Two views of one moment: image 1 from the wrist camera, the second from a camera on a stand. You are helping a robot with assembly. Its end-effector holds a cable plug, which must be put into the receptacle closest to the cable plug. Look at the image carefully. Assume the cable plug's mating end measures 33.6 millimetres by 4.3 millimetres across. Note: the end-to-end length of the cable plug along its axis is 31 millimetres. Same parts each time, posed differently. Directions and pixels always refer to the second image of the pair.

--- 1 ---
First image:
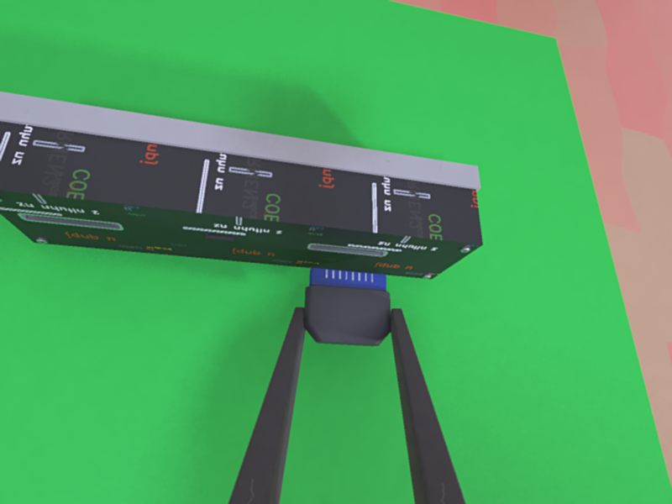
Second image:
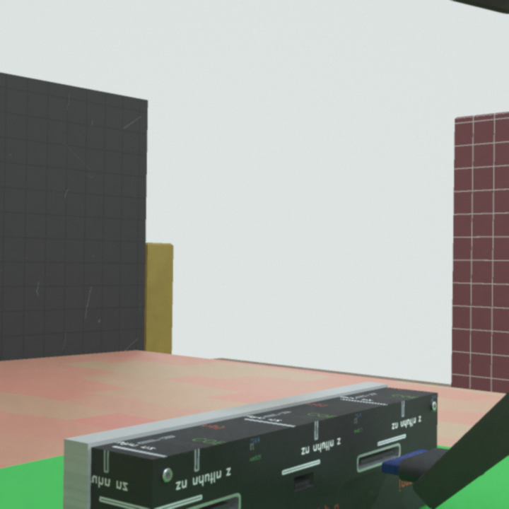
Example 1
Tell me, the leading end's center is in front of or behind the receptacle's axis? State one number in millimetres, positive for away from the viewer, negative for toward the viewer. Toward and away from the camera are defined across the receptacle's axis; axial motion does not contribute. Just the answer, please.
0.2
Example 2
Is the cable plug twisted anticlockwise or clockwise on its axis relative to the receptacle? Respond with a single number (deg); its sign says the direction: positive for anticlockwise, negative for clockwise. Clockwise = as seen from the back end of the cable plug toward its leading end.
0.0
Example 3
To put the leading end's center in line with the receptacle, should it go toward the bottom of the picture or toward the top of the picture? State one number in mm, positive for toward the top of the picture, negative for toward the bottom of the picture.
-0.1
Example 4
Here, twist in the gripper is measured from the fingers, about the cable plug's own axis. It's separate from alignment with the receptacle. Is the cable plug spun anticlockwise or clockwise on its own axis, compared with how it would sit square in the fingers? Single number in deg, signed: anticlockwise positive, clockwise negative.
-14.6
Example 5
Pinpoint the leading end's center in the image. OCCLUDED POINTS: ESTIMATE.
[401, 460]
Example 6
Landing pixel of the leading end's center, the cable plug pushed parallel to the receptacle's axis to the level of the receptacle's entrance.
[379, 456]

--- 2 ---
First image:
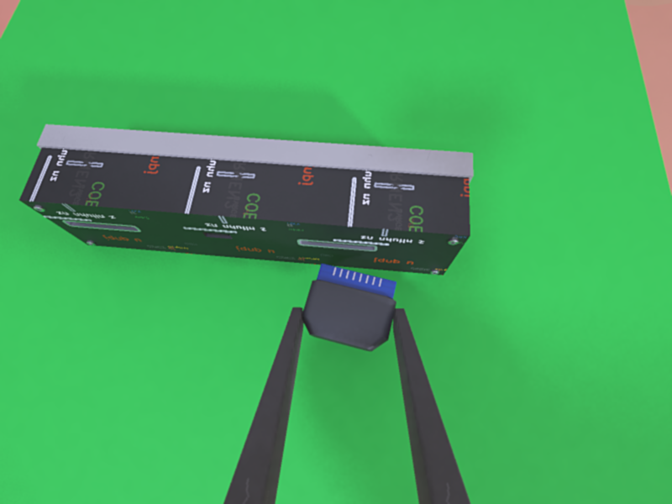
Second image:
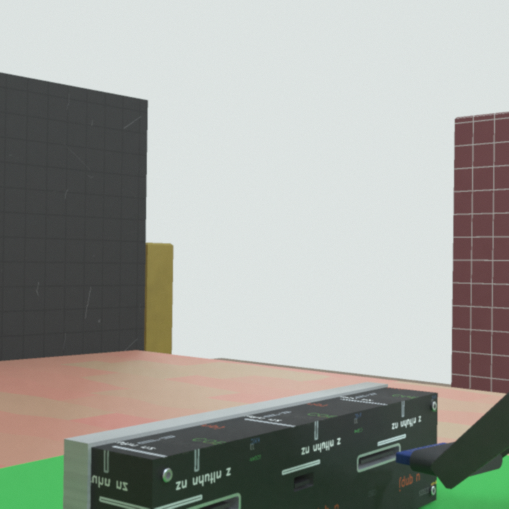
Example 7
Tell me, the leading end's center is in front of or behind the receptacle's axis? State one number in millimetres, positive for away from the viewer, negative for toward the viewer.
9.9
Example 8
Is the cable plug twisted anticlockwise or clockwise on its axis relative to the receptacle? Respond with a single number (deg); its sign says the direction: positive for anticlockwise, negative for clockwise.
0.0
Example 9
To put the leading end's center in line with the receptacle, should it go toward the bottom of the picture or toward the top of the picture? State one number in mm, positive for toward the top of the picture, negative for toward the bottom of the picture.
-4.7
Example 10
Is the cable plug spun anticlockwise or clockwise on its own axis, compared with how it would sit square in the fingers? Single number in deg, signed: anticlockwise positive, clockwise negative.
0.0
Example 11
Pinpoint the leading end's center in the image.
[420, 452]
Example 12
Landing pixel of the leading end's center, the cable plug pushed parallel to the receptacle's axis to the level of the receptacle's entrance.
[391, 447]

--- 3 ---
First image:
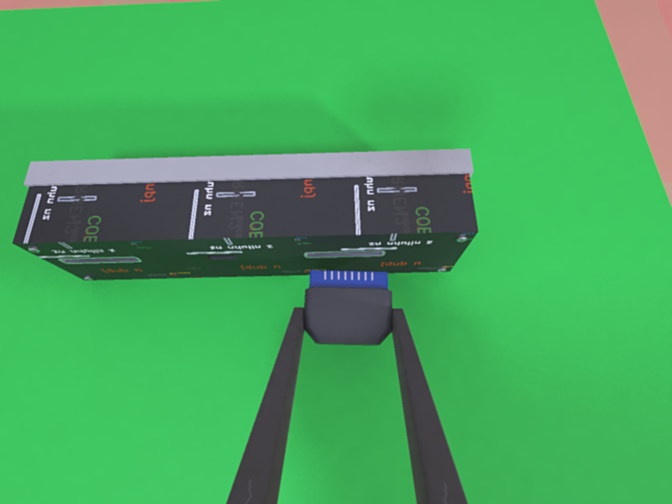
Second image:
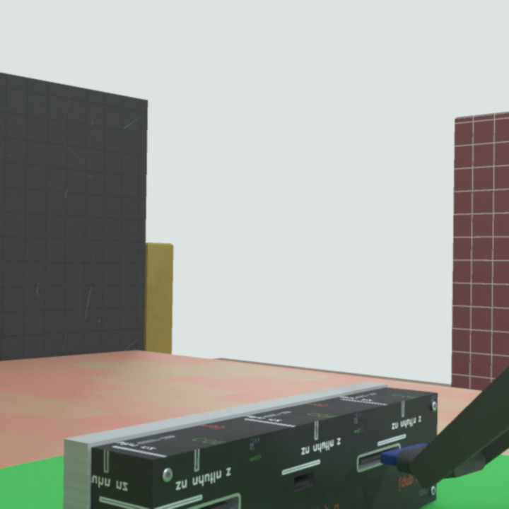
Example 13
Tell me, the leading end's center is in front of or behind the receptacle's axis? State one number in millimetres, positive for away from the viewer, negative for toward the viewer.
0.9
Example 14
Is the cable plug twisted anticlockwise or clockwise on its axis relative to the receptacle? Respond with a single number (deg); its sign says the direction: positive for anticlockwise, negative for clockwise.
-1.4
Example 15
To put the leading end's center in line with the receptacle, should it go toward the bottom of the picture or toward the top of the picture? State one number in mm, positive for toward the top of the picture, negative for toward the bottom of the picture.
-3.2
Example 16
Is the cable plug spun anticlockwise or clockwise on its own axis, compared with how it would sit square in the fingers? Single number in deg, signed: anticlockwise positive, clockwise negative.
-1.5
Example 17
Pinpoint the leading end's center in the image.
[401, 452]
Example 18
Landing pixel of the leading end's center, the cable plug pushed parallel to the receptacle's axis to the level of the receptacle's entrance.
[381, 449]

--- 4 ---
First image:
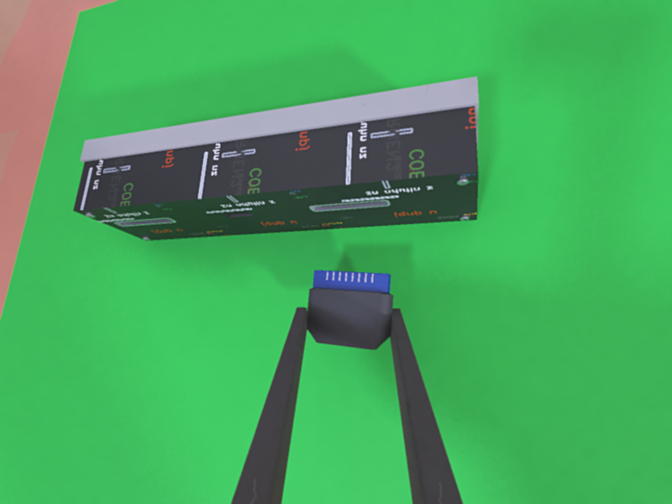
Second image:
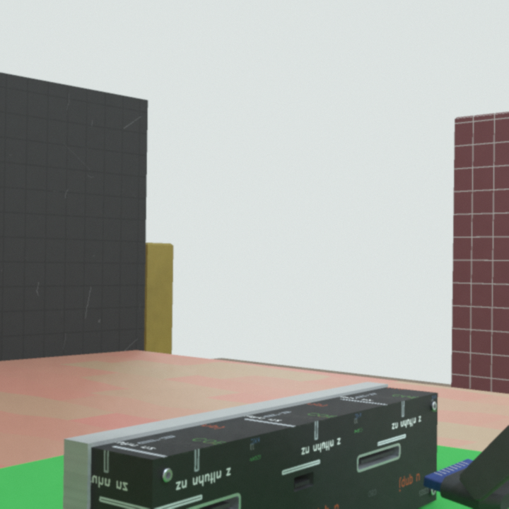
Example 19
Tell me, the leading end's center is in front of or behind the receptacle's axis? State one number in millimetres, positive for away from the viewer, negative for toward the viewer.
2.1
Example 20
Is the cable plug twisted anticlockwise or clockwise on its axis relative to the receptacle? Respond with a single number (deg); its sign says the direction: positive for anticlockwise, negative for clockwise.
3.7
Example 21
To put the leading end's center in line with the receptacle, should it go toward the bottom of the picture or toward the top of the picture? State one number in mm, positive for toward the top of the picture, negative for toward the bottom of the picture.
1.5
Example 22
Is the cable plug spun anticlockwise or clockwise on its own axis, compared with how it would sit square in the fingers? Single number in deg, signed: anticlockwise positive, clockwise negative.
20.3
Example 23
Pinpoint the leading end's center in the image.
[446, 471]
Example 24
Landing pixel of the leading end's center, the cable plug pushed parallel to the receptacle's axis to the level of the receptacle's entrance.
[381, 461]
